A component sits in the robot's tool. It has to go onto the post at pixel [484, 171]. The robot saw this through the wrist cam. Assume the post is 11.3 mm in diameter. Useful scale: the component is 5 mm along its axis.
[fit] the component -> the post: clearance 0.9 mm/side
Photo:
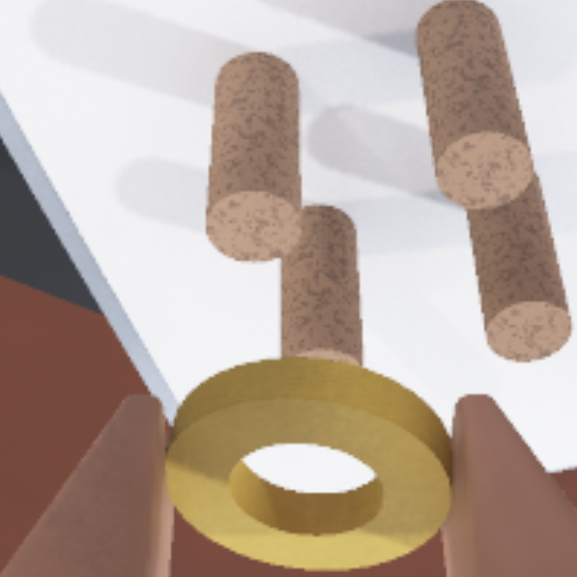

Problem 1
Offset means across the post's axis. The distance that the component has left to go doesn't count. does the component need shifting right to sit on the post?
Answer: yes

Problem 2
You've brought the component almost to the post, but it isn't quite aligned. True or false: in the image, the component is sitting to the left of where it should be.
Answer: True

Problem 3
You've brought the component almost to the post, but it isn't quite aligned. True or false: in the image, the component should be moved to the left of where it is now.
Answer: False

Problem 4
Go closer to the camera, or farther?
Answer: Farther.

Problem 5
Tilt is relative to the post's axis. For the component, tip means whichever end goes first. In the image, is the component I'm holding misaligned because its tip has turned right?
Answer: Yes

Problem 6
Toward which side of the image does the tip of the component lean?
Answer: Right
